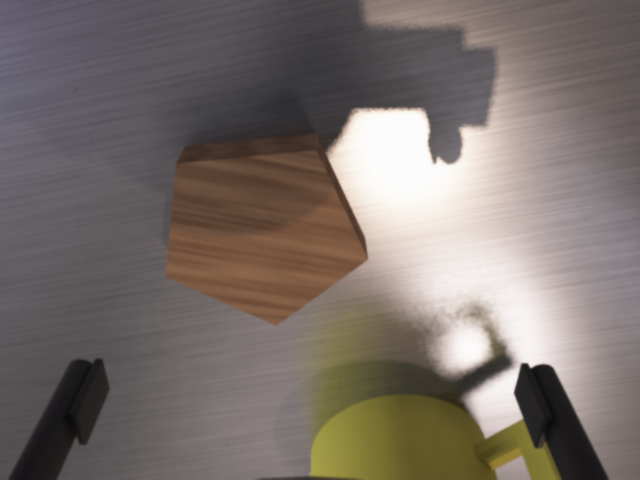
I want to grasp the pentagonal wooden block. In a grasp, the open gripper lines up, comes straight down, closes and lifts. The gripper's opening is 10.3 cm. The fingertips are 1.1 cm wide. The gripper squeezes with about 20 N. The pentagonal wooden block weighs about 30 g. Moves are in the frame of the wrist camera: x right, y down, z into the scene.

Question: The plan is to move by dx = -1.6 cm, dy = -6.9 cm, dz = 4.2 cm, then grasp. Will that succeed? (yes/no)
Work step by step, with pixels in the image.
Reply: Open fingertips: (105, 129) and (421, 134)
Their height above the table: 0.3 cm
Way in: clear.
The fingers overlap it by 1.2 cm from their tips.
They only catch its edge, so the first finger pushes it aside.
Answer: no

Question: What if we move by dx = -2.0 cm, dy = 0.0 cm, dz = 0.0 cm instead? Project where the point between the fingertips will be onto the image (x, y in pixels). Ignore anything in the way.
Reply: (234, 375)

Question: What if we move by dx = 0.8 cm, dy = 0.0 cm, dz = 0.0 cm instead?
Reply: (344, 375)
